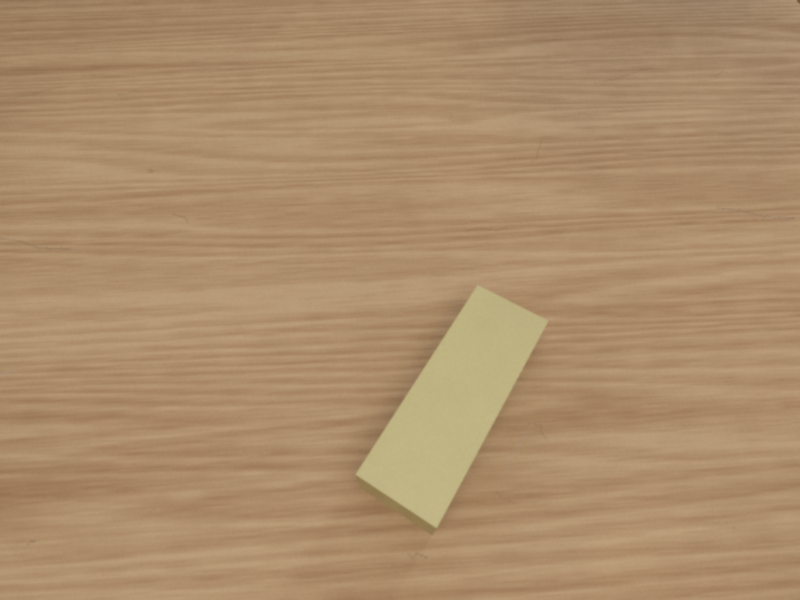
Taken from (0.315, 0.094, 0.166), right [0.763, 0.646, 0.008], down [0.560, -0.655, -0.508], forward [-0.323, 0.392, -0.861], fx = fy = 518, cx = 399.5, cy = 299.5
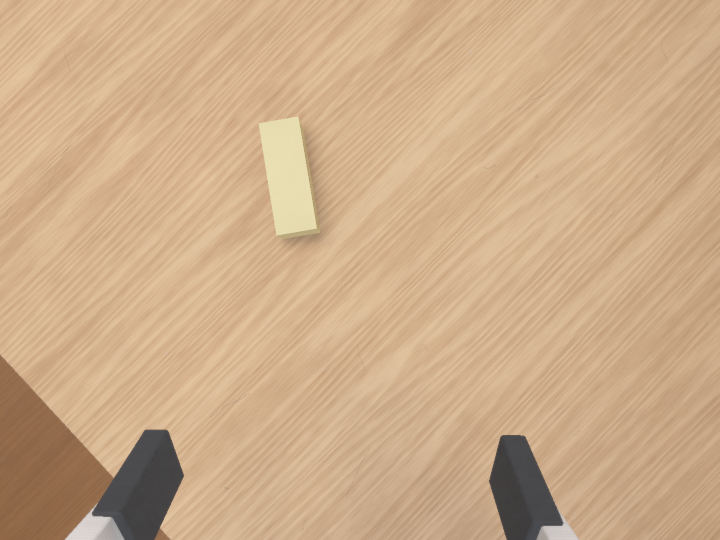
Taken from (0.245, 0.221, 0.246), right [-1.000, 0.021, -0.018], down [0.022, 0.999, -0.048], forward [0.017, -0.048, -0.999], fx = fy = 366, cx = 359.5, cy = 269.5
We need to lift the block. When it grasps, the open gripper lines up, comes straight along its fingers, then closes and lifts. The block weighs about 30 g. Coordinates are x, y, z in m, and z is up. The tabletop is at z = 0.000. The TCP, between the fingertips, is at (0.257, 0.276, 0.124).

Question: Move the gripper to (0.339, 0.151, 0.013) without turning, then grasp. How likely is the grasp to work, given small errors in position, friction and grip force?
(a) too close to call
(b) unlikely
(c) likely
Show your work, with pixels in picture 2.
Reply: Open fingertips: (140, 181) and (297, 182)
Their height above the table: 0.013 m
Way in: a finger hits the block at (298, 203).
Answer: b

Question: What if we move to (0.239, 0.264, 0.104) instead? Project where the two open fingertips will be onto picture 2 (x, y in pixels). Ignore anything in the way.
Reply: (250, 399) and (521, 403)

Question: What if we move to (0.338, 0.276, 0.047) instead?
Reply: (101, 391) and (291, 393)
